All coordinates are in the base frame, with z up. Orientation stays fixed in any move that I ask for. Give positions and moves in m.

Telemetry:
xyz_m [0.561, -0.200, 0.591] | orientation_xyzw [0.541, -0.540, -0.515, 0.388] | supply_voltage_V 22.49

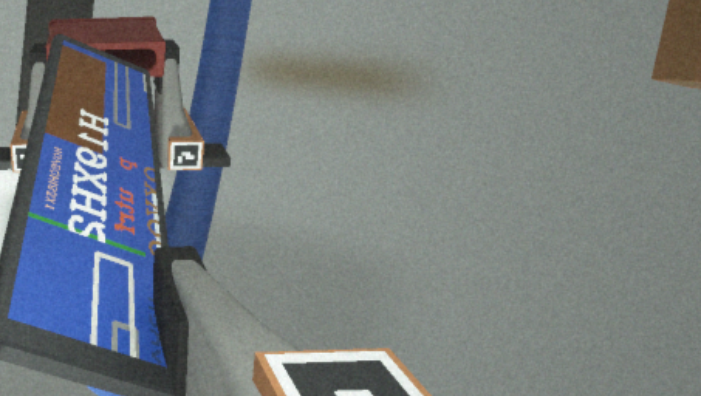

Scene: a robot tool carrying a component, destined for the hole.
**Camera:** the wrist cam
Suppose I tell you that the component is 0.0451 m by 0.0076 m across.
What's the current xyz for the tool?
[0.561, -0.200, 0.591]
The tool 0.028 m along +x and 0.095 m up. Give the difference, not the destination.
[0.028, 0.000, 0.095]
